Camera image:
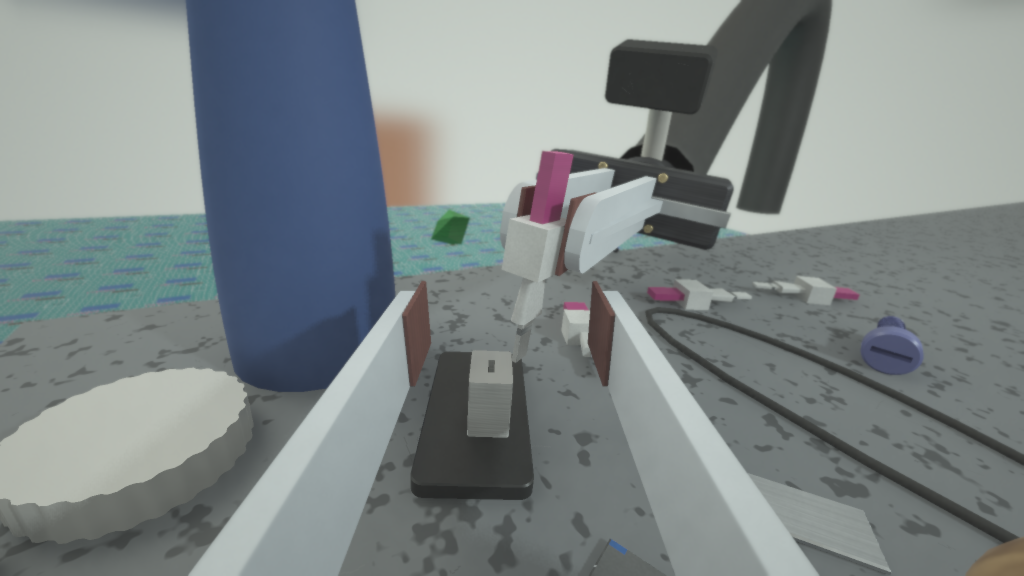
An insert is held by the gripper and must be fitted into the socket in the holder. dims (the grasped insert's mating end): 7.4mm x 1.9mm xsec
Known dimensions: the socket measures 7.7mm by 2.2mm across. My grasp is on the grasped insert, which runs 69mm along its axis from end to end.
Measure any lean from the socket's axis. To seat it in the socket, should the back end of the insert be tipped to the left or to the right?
left
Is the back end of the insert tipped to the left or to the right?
right
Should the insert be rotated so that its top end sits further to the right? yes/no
no
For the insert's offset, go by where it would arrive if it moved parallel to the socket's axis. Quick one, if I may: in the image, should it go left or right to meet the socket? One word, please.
left
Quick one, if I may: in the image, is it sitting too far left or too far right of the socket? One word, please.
right
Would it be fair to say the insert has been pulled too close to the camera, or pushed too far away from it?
pushed
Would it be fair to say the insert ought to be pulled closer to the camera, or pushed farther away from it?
pulled
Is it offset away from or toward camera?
Away
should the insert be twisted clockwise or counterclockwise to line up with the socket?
counterclockwise
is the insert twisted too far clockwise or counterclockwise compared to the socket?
clockwise
